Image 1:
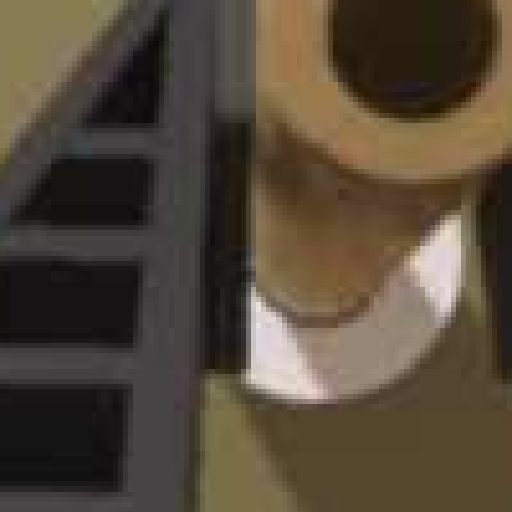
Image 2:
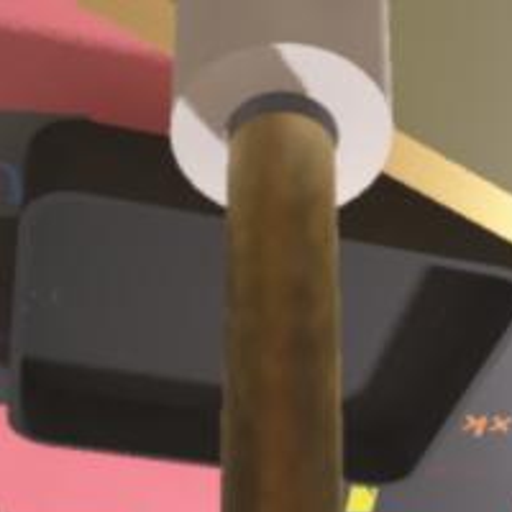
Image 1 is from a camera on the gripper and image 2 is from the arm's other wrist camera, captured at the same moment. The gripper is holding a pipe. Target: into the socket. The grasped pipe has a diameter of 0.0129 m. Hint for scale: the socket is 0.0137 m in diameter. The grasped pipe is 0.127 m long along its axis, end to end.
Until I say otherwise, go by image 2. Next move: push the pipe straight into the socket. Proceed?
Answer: Yes. It's lined up and straight, so push it straight in.
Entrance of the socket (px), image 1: [319, 252]
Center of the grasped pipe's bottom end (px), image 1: [320, 247]
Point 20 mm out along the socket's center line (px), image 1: [326, 236]
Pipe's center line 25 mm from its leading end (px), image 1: [329, 226]
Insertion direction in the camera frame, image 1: [-0.01, 0.27, 0.96]
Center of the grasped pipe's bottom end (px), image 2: [281, 156]
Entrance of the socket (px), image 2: [281, 138]
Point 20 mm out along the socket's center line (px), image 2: [281, 273]
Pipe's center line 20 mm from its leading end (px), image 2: [281, 293]
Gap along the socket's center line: 0.0025 m
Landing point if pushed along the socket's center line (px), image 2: [281, 139]
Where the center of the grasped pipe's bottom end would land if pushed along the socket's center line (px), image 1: [319, 249]
